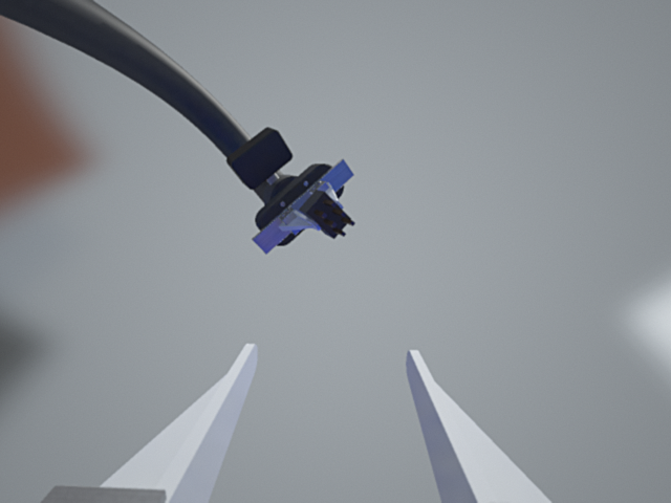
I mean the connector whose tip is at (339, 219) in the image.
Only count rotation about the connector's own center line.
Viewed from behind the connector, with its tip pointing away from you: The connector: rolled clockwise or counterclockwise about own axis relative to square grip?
Clockwise
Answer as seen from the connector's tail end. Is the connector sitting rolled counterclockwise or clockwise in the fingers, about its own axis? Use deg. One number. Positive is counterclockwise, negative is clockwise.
-7
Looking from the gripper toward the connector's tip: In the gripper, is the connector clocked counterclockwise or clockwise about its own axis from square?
Clockwise
